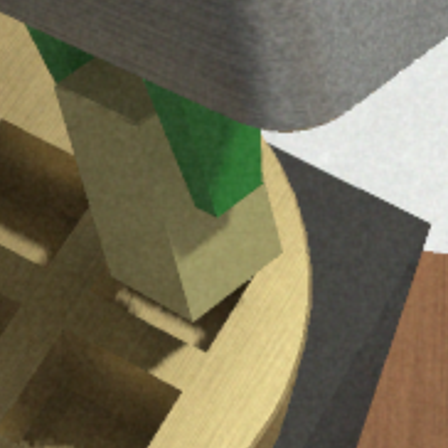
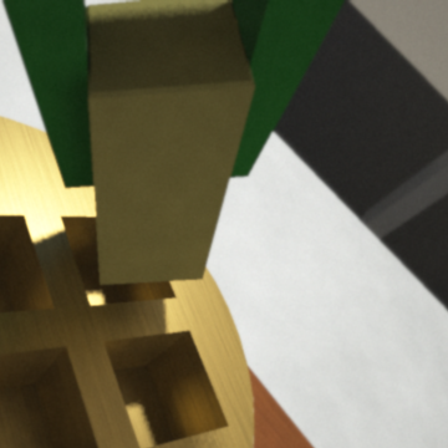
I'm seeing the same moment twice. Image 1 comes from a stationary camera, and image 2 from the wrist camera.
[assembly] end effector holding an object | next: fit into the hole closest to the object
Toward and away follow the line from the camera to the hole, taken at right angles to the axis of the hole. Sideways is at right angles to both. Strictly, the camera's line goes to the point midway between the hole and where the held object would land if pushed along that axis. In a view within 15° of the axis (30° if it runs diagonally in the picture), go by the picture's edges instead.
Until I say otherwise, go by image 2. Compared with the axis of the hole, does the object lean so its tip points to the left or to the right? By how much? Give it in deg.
23° right
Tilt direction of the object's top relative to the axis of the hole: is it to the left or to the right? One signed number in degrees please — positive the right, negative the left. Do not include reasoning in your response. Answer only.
-23
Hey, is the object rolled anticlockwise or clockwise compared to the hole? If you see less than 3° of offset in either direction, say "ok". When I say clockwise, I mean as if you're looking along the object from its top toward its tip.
clockwise
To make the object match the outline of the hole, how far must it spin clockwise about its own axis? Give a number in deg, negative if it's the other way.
-18
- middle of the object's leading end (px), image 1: [196, 266]
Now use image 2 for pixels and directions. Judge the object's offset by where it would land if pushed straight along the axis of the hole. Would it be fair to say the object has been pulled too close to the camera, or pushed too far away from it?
pushed
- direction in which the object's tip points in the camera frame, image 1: [0.25, 0.81, 0.52]
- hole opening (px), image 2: [119, 257]
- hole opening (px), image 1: [179, 272]
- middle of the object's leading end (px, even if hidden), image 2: [147, 243]
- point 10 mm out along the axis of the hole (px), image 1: [183, 248]
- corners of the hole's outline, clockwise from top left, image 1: [152, 195], [267, 254], [206, 353], [89, 291]
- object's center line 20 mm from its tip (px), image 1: [176, 191]
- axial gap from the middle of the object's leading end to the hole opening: 8.0 mm
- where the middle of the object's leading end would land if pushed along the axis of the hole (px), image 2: [133, 261]
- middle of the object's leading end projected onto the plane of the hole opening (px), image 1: [193, 285]
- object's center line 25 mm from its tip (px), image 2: [153, 166]
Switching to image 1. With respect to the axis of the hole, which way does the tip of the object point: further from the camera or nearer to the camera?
nearer
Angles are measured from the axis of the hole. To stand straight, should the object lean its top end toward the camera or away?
toward
